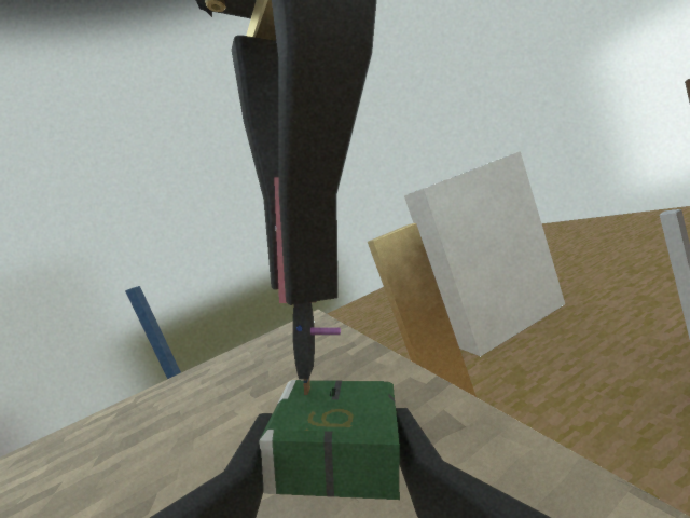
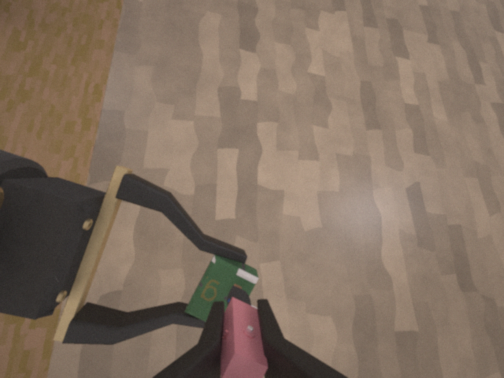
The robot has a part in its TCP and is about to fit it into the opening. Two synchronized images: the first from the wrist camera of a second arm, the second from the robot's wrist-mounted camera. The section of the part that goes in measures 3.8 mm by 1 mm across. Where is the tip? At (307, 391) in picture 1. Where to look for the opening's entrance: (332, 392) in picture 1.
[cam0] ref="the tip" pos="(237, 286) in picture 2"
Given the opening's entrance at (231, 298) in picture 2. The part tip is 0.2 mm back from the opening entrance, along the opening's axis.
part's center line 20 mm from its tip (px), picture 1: (303, 323)
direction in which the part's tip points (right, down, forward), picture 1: [0.04, 0.99, 0.13]
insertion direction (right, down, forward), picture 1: [0.03, 0.99, 0.17]
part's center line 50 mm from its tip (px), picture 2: (242, 352)
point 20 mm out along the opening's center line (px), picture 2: (230, 319)
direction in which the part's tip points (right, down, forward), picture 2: [-0.09, -0.02, 1.00]
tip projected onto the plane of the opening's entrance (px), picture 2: (237, 285)
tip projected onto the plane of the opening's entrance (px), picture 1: (307, 392)

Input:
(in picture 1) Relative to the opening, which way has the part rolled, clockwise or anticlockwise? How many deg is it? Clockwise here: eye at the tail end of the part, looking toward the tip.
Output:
Can't tell exactly from this view: probably between 14 degrees clockwise and 18 degrees anticlockwise. I'd look again from closer, or from another side.

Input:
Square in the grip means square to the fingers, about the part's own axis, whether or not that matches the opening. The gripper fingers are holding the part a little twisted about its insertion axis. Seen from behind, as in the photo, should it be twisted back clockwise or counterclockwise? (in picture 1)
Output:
Counterclockwise

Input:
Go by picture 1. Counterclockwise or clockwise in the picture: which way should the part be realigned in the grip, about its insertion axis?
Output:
counterclockwise

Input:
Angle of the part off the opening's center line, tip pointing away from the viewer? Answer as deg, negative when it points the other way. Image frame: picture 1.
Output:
-2

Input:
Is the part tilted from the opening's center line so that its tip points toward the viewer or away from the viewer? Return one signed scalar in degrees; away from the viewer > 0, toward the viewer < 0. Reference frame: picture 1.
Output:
-2

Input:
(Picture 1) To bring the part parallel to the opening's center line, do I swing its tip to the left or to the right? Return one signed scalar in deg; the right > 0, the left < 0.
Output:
0

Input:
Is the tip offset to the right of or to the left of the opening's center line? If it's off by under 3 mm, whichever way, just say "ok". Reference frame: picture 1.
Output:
left

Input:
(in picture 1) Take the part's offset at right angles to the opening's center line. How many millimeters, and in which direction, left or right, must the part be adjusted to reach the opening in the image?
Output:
7 mm, right

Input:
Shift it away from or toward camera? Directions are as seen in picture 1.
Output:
Toward

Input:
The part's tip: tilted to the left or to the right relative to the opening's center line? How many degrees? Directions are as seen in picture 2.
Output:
left, 2 degrees

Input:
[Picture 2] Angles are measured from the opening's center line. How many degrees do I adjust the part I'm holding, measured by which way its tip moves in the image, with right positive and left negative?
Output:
2°

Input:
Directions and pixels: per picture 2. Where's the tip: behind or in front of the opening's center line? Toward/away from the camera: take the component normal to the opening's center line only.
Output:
in front

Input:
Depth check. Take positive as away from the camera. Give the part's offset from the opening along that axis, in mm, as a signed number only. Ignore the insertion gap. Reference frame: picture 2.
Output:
-7

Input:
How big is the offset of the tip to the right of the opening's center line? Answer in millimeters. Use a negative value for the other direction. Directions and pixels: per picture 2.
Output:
3
